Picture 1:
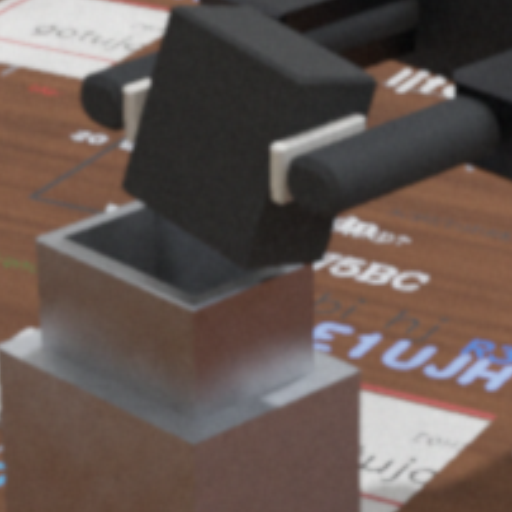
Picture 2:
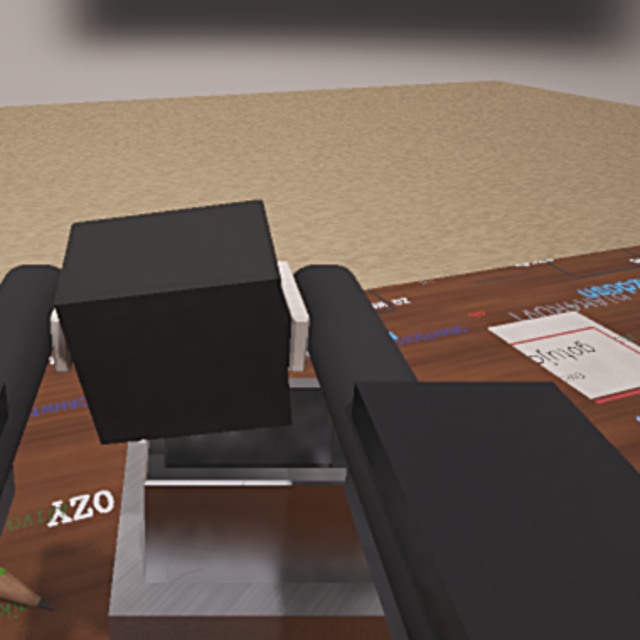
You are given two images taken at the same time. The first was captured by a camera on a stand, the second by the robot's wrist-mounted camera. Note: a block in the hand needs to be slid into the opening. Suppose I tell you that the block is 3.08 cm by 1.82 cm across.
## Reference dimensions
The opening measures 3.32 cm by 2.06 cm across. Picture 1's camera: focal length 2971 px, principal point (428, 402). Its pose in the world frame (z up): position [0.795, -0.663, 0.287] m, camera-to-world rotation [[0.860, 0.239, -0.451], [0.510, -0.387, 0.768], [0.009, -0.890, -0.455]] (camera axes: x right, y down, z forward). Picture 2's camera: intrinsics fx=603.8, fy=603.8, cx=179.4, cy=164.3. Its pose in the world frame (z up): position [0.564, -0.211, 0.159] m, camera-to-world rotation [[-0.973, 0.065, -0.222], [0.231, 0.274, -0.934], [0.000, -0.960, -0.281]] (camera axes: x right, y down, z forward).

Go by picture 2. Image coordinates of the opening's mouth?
(259, 423)
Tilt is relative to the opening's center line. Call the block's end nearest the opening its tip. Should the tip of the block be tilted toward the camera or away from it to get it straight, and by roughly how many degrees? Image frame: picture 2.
Toward the camera, 16°
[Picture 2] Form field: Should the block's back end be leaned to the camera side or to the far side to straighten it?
The back end should be leaned 16° to the far side.
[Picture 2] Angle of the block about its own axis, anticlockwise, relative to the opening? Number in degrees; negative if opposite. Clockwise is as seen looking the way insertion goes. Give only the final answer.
0
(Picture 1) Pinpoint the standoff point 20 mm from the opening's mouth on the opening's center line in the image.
(169, 135)
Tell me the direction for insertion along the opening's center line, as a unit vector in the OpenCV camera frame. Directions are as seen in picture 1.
[-0.01, 0.89, 0.46]
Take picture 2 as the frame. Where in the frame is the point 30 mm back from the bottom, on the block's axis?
(168, 258)
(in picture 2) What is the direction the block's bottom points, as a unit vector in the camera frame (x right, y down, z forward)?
[0.14, 0.84, 0.52]
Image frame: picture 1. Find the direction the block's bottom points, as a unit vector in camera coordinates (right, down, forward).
[-0.29, 0.89, 0.36]
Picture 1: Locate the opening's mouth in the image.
(173, 248)
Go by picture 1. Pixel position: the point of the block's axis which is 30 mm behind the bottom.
(270, 56)
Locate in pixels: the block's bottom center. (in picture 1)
(220, 228)
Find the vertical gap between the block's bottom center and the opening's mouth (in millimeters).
7.0 mm
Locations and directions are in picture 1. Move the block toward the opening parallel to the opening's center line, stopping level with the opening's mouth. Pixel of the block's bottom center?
(221, 268)
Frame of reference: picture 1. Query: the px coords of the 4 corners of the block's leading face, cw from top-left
(126, 193), (198, 190), (315, 264), (244, 269)
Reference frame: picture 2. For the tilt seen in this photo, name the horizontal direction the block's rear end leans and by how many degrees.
Left, 7°
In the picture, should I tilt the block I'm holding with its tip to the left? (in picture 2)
Yes
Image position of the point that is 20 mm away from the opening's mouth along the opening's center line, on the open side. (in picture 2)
(263, 323)
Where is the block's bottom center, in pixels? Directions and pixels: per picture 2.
(194, 390)
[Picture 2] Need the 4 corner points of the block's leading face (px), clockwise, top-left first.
(115, 362), (271, 344), (286, 424), (107, 442)
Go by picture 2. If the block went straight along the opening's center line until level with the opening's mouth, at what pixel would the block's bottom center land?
(194, 424)
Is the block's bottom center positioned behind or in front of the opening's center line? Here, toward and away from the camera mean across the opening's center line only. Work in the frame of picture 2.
In front
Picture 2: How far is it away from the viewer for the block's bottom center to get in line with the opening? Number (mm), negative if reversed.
1.4
